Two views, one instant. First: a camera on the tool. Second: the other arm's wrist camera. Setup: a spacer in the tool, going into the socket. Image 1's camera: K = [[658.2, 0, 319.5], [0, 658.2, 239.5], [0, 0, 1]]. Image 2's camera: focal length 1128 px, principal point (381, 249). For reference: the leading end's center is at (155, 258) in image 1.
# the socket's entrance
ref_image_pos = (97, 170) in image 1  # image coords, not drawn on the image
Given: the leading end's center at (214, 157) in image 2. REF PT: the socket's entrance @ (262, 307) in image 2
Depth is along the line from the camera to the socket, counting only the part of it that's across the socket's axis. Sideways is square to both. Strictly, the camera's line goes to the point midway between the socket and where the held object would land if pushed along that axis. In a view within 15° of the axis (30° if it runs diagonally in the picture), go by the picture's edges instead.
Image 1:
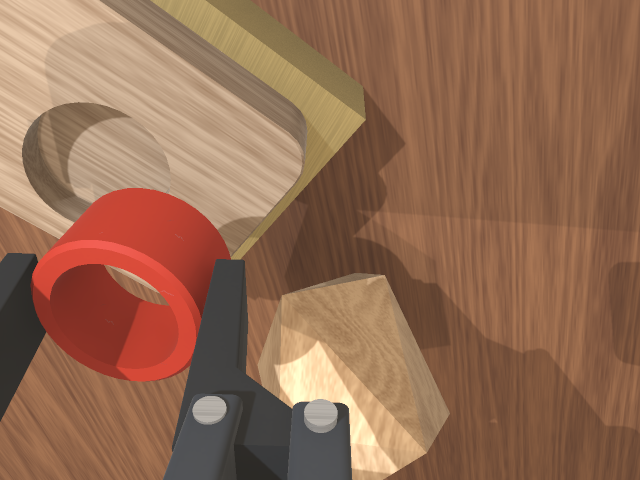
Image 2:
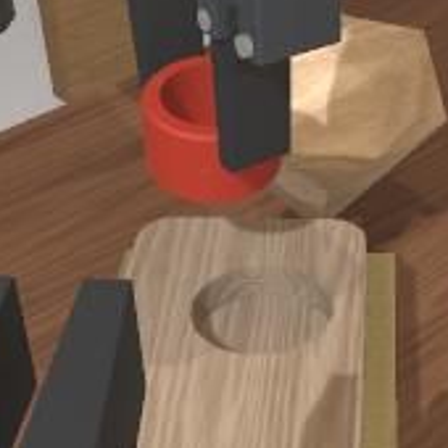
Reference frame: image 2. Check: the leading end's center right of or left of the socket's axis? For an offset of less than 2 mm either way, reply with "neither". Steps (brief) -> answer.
Leading end at (214, 157), socket at (262, 307)
Gap along the axis ≈ 32.8 mm
Pushed straight in, it lands at (223, 265)
Its miss has a component of 35.6 px left
Scale that way ≈ 3.93 px/mm
Offset = 35.6 / 3.93 = 9.1 mm
Final answer: left
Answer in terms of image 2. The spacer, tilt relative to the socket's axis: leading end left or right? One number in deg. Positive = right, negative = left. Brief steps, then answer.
Leading end at (214, 157)
10 mm back along its center line: (213, 125)
If it were straight, that would be at (211, 121)
The difference has a component of 1.6 px right
At about 4.21 px/mm, that's 1.6 / 4.21 = 0.4 mm
Its rear end leans asin(0.4 / 10) = 2° that way, so its leading end points left
Final answer: -2
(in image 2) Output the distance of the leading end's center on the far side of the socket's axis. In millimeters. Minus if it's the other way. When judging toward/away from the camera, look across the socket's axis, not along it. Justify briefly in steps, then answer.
Image 2: leading end at (214, 157), socket at (262, 307)
Image 1: leading end at (155, 258), socket at (97, 170)
Let g be the gap along the axis, d the offset away from image 2's camera, and s the offset to the right in image 2
s ≈ -9.0 mm
In image 2 it looks 37.6 mm out along the axis: 0.78 g + 0.62 d + 0.01 s = 37.6
In image 1 it looks 18.3 mm across the axis (right is positive): 0.99 d + 0.1 s = 18.3
Solving: g = 32.9 mm, d = 19.4 mm
Final answer: 19.4
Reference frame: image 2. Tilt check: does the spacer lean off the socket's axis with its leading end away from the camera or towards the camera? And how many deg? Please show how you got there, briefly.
If it were straight, the spacer would be seen about 59° from end-on
It's seen about 50° from end-on
Its rear end leans 59 - 50 = 9° towards the camera, so its leading end points away from the camera
Final answer: away, 9°
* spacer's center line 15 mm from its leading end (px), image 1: (124, 304)
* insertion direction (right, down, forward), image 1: [0.02, -0.59, 0.81]
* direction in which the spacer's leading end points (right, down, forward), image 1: [0.18, -0.54, 0.82]
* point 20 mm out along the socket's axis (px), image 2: (258, 242)
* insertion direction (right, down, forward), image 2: [-0.01, 0.81, 0.58]
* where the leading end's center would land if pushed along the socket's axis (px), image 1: (184, 177)
